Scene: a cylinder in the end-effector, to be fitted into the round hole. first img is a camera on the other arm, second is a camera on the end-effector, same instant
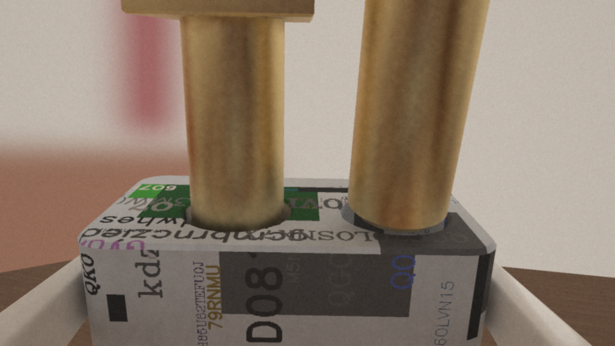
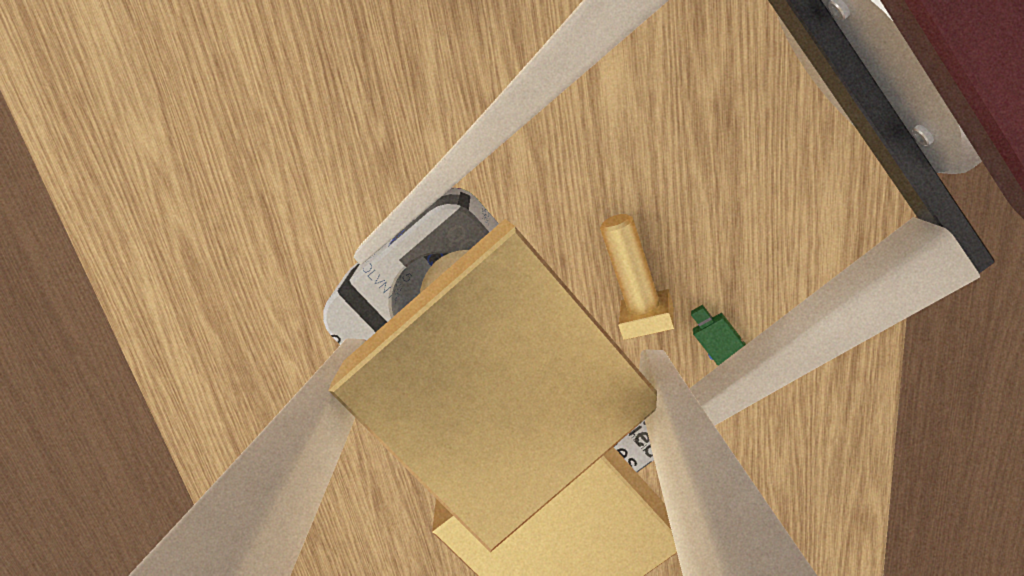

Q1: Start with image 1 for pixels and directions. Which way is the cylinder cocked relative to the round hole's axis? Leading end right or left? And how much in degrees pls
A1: Left, 3 deg

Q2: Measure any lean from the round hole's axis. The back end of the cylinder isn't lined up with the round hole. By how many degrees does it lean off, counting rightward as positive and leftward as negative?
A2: +3°

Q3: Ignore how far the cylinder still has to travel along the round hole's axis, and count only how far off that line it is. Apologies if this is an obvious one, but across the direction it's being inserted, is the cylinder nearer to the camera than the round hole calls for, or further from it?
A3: nearer

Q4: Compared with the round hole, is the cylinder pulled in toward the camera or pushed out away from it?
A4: Pulled in

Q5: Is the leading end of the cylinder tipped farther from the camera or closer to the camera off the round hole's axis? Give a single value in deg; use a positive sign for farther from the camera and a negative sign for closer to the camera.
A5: 8
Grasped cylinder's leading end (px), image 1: x=395, y=211
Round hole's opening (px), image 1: x=393, y=212
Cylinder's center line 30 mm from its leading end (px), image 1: x=416, y=65
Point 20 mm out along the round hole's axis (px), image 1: x=401, y=122
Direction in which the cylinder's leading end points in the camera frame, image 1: [-0.04, 0.90, 0.43]
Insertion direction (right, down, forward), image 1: [-0.02, 0.95, 0.30]
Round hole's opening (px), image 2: x=443, y=304
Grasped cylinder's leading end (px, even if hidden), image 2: x=465, y=294
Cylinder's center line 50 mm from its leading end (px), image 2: x=487, y=353
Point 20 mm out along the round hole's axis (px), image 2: x=437, y=334
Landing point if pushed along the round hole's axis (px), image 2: x=466, y=290
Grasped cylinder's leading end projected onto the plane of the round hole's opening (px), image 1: x=394, y=222

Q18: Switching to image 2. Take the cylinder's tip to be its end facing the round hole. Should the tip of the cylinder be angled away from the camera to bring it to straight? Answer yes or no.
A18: no

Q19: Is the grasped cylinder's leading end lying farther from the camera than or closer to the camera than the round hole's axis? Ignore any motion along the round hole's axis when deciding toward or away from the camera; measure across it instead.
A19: Closer

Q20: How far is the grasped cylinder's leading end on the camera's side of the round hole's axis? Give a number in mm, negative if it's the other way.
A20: 4.0
